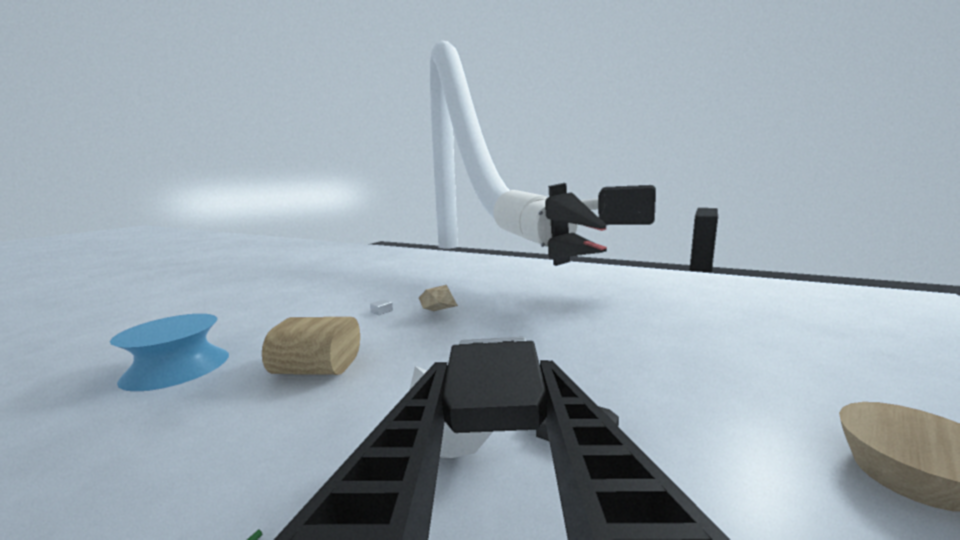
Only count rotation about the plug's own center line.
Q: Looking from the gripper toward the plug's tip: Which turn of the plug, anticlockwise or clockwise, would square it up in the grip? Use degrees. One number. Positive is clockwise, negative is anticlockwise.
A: +2.2
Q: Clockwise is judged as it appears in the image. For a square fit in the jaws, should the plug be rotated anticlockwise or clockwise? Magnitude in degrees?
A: 2.2° clockwise
